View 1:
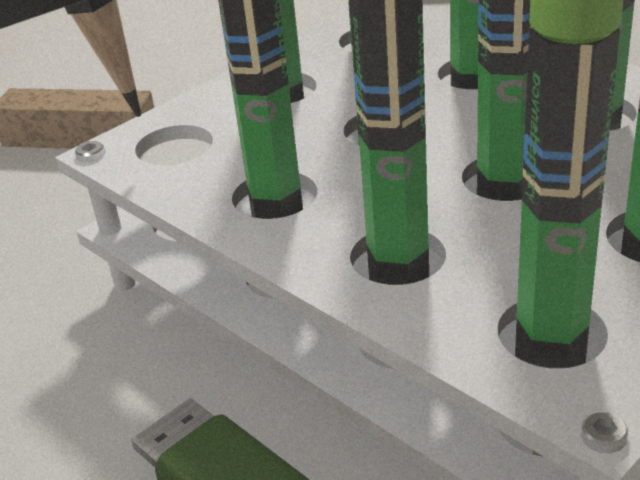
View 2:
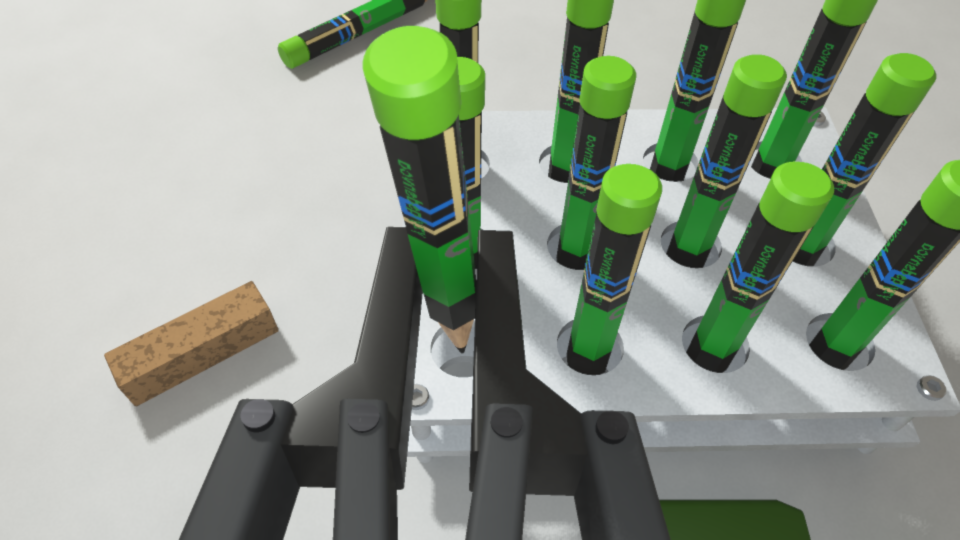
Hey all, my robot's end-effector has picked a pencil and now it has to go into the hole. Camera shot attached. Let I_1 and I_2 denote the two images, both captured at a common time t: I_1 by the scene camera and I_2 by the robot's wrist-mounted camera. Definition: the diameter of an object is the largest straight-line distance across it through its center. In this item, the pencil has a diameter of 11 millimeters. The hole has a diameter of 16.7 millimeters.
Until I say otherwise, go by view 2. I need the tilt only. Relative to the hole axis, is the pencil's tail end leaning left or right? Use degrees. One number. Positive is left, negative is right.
3.1
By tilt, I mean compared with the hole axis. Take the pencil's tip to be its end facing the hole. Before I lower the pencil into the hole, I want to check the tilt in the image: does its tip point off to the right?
Yes
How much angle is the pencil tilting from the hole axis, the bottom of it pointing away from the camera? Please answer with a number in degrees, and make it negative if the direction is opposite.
8.4
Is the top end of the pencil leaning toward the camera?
Yes
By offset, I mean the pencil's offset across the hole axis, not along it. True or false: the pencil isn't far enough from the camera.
True
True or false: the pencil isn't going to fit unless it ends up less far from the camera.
False
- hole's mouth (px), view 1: [173, 144]
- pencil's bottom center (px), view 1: [138, 115]
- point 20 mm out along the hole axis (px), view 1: [156, 58]
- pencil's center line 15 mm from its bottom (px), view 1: [112, 51]
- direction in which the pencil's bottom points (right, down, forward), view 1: [0.22, 0.74, 0.63]
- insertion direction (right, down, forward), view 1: [0.08, 0.80, 0.59]
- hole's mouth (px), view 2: [463, 347]
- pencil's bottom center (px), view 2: [462, 351]
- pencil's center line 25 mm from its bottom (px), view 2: [454, 307]
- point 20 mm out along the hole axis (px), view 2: [462, 303]
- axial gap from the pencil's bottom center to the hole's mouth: 9.9 mm
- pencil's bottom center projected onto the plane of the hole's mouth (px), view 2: [462, 371]
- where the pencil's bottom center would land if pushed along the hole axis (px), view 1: [148, 157]
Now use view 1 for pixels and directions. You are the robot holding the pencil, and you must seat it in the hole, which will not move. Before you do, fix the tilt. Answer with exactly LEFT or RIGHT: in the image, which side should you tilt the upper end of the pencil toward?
RIGHT
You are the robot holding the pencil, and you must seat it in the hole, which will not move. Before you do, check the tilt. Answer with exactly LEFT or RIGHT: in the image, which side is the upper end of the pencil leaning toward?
LEFT
